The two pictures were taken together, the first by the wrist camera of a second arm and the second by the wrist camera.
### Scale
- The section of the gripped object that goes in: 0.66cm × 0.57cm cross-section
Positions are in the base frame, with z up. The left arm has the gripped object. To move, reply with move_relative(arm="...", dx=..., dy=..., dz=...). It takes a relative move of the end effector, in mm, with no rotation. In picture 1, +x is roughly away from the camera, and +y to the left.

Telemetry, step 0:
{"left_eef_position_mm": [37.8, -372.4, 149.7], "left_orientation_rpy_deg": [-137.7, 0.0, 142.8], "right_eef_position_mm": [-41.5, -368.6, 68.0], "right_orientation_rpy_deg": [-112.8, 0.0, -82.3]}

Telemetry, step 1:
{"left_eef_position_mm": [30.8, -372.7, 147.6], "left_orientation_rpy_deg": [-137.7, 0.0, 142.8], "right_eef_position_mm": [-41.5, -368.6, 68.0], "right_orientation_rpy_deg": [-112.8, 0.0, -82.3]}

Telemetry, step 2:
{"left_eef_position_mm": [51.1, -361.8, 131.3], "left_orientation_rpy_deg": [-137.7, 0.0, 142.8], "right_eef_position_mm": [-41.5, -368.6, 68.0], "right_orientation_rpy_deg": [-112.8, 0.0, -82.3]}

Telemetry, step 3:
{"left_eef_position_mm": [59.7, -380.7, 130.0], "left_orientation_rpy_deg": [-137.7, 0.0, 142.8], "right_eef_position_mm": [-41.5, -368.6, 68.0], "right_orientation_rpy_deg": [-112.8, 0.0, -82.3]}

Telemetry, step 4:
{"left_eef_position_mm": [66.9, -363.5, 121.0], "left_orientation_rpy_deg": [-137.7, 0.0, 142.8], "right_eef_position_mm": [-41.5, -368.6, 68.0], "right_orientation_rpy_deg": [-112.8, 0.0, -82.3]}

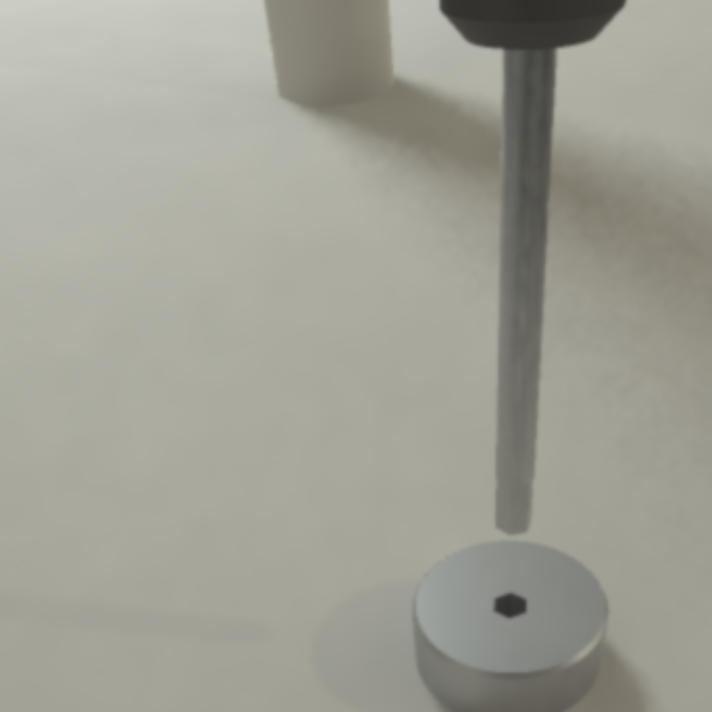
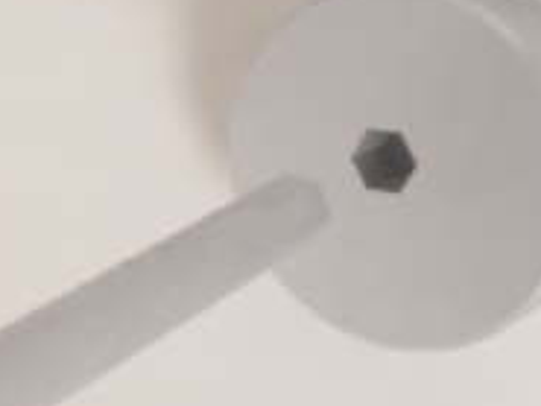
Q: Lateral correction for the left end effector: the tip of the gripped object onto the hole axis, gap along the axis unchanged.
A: move_relative(arm="left", dx=-1.1, dy=-0.2, dz=0.0)

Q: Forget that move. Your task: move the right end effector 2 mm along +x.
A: move_relative(arm="right", dx=2.0, dy=0.0, dz=0.0)

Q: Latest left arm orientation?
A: [-137.7, 0.0, 142.8]
